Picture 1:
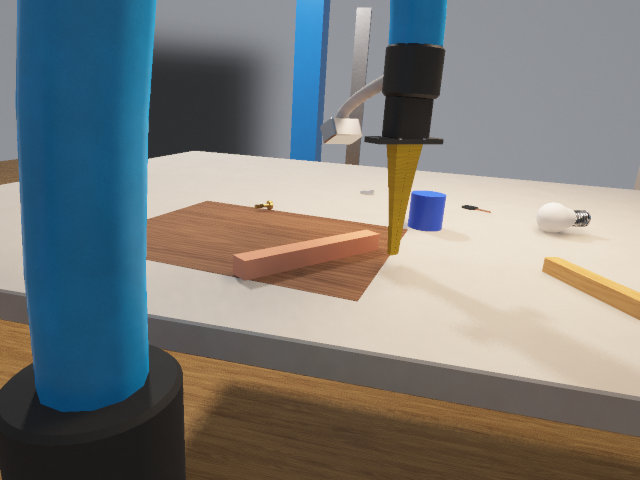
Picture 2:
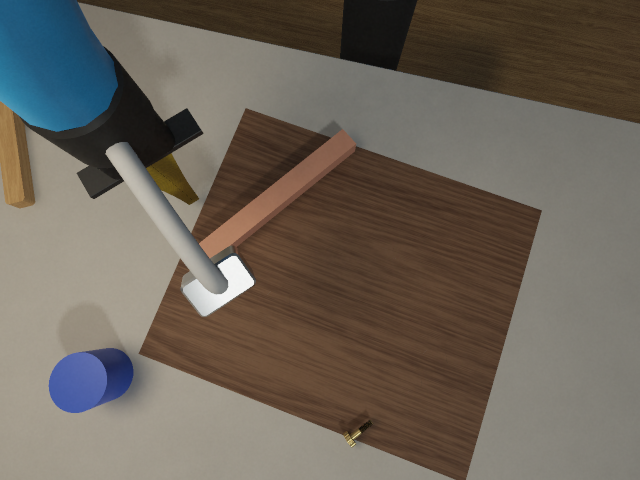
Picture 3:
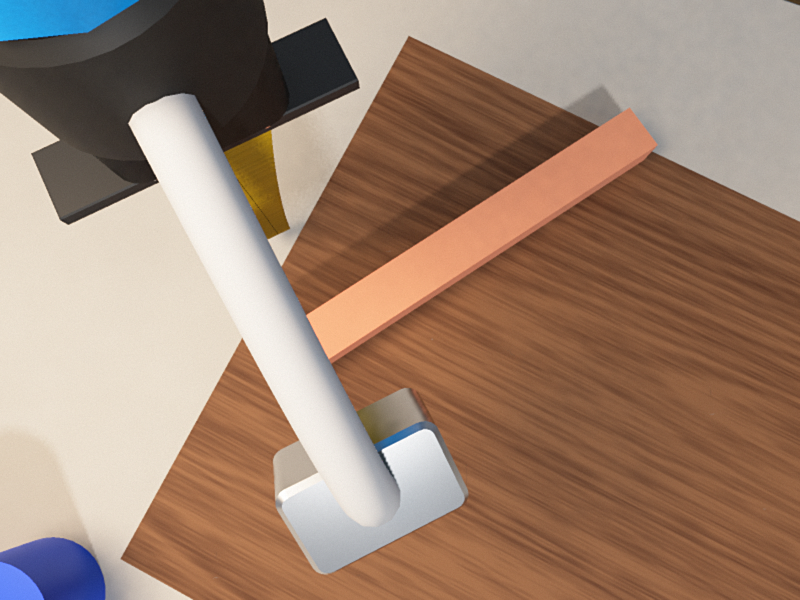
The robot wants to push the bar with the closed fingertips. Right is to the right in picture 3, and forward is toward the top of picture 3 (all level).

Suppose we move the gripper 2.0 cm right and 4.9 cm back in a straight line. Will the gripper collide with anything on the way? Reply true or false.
true
